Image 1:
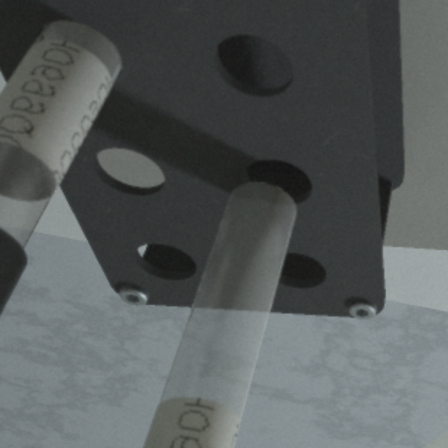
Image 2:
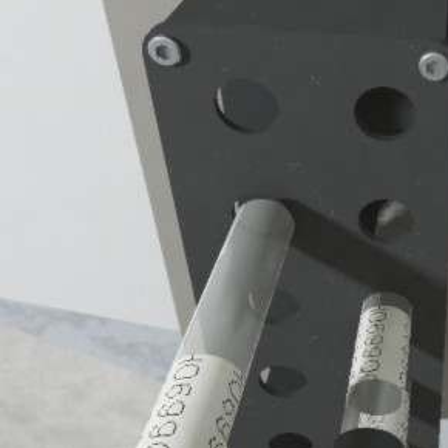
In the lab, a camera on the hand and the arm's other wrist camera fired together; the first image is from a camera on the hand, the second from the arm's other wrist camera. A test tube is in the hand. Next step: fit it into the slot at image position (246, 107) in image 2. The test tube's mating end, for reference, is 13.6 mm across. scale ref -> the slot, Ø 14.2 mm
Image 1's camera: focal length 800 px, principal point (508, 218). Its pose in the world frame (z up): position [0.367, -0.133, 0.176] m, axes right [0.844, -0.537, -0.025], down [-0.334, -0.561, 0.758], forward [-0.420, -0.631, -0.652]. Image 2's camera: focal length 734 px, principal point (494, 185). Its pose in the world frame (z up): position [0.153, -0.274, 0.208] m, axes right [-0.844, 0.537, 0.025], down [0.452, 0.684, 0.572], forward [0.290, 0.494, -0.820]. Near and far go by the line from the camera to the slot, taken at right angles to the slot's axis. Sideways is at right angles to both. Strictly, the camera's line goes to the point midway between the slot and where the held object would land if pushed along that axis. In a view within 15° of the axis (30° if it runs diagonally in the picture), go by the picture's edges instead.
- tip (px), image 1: (264, 201)
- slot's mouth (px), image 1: (296, 271)
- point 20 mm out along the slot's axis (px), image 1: (278, 342)
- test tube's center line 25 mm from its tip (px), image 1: (234, 299)
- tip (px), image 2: (266, 219)
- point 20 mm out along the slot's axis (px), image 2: (221, 155)
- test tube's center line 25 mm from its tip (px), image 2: (240, 290)
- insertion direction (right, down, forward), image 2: [-0.02, -0.57, 0.82]
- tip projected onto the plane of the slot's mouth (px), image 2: (269, 210)
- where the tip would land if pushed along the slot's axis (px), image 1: (268, 189)

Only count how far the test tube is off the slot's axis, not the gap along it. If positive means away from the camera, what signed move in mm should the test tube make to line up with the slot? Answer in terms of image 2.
-25 mm

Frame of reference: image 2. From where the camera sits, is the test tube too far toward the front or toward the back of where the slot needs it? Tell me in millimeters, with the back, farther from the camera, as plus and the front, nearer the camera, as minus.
+25 mm

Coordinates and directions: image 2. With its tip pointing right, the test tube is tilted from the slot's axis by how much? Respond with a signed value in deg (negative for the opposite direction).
-0.2
